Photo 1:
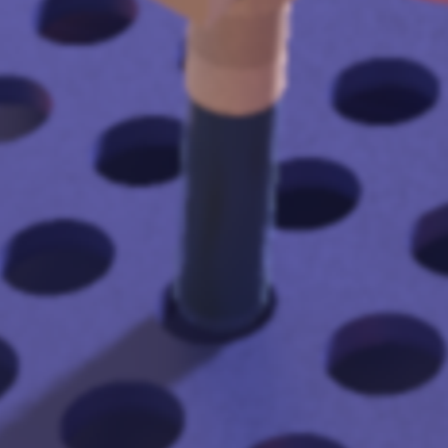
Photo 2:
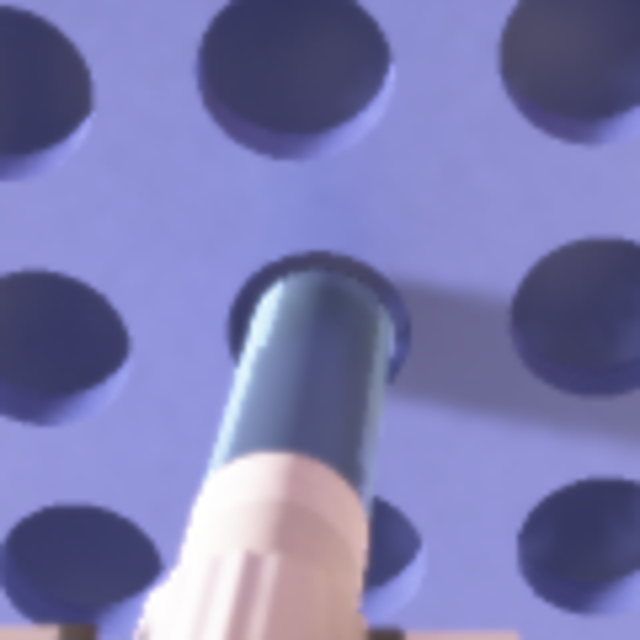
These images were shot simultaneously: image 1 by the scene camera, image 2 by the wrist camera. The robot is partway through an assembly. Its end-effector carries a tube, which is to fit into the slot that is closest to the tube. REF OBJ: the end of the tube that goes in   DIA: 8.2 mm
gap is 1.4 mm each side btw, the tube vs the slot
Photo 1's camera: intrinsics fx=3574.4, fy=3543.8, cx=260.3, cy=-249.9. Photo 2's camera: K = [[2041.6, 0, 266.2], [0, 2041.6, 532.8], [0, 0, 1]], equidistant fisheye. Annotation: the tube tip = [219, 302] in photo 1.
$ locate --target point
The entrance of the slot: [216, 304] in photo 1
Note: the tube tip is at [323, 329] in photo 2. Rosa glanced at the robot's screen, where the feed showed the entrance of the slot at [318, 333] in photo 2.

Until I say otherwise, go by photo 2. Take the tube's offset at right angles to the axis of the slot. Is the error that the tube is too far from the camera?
No
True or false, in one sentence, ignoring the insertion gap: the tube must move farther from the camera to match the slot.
True, it must move farther from the camera.
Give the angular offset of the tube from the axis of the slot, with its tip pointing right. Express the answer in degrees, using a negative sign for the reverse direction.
+4
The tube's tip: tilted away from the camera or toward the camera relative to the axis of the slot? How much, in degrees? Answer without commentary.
7° away
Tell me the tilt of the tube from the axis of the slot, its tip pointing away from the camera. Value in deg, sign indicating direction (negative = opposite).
+7
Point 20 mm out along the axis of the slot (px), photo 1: [195, 128]
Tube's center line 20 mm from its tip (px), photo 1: [231, 128]
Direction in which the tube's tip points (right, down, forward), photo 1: [-0.05, 0.83, 0.55]
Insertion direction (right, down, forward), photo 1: [0.08, 0.84, 0.53]
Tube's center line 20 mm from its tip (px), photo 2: [290, 483]
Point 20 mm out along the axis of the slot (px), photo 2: [308, 529]
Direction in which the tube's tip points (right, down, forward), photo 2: [0.11, -0.47, 0.87]
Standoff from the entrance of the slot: 0.7 mm
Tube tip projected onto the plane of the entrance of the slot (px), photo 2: [323, 323]
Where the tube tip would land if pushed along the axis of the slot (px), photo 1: [220, 308]
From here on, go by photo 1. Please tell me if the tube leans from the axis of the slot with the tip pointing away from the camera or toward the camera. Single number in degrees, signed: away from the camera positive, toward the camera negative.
+2
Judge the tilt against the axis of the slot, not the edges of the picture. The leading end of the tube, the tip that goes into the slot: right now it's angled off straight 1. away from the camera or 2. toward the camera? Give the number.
1
